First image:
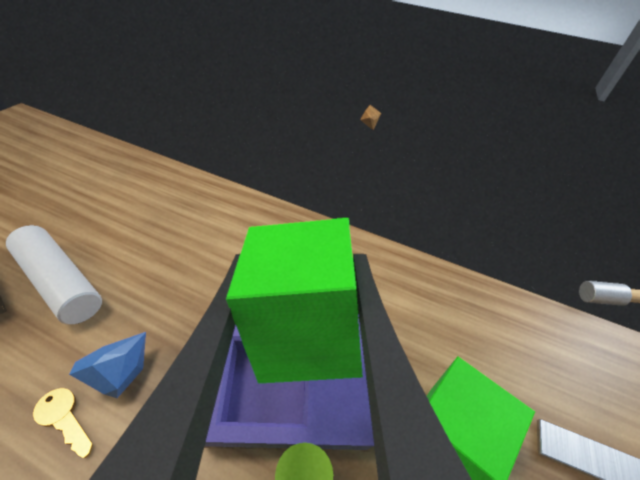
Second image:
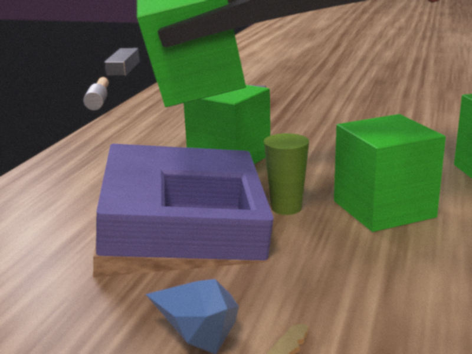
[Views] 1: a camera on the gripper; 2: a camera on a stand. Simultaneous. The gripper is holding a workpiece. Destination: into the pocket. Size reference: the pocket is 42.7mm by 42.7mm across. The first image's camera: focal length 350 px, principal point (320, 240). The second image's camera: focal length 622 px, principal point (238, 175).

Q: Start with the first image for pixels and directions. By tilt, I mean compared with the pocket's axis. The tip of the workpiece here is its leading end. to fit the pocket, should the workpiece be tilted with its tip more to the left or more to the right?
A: left
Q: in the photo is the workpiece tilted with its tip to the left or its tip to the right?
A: right
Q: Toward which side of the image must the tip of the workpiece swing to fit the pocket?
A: Left
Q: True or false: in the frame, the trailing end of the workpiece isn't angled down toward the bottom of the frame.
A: True
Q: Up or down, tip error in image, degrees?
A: Down 19°
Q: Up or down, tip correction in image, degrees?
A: Up 19°
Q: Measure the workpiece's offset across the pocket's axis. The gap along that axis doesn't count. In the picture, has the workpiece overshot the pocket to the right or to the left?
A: It has overshot to the right.
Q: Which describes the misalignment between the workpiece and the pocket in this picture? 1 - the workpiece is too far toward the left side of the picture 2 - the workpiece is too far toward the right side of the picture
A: 2
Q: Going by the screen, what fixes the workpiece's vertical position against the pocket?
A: Bring it lower
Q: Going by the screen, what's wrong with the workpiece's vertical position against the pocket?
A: It's high
